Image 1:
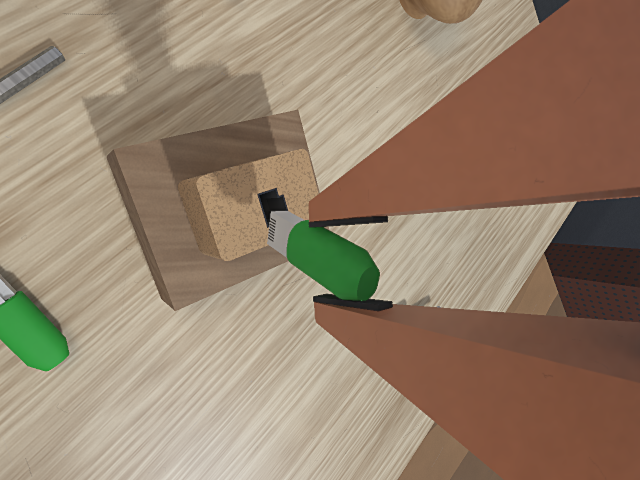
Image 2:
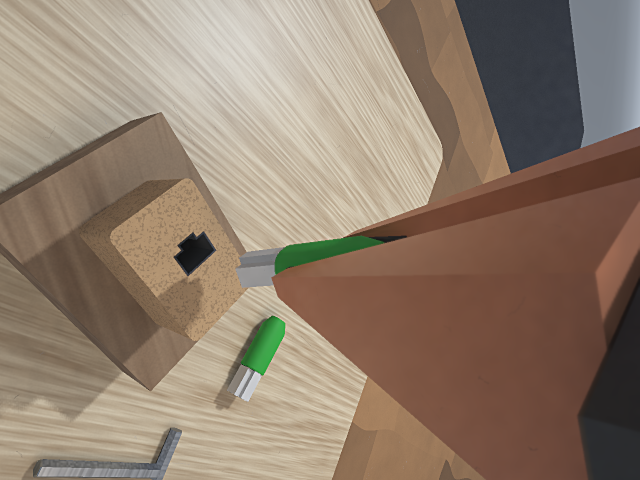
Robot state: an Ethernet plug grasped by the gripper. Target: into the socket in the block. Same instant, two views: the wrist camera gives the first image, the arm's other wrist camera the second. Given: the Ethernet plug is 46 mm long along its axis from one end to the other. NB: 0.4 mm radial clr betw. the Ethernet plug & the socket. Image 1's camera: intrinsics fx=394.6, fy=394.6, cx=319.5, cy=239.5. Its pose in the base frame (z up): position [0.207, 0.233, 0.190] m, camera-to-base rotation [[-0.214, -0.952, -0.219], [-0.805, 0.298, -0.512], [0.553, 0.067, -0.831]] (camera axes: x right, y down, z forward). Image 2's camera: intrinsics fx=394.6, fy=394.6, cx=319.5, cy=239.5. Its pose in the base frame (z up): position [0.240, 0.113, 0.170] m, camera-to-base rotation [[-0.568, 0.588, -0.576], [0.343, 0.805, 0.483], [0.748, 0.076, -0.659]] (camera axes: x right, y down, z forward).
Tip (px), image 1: [276, 227]
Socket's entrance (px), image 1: [271, 207]
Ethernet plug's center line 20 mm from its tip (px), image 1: [310, 248]
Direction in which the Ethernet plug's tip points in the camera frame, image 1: [-0.60, -0.35, 0.72]
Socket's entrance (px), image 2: [195, 253]
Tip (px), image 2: [248, 270]
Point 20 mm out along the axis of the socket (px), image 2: [231, 260]
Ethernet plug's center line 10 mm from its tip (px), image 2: [273, 267]
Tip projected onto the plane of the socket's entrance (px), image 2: [217, 264]
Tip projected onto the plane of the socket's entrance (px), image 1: [255, 225]

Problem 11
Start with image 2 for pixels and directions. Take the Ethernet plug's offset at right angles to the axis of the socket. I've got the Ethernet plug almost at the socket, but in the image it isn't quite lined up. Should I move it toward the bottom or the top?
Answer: top

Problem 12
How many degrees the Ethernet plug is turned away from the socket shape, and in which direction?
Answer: 16.6° clockwise

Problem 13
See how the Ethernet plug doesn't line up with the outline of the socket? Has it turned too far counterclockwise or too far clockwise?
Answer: clockwise

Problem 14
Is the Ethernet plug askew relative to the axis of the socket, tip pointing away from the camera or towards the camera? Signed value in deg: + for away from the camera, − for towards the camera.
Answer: -11.5

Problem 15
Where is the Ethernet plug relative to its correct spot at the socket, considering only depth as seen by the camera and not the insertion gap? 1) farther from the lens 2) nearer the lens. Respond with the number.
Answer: 1

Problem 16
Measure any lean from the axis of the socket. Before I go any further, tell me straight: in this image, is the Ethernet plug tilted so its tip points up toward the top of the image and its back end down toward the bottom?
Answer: No
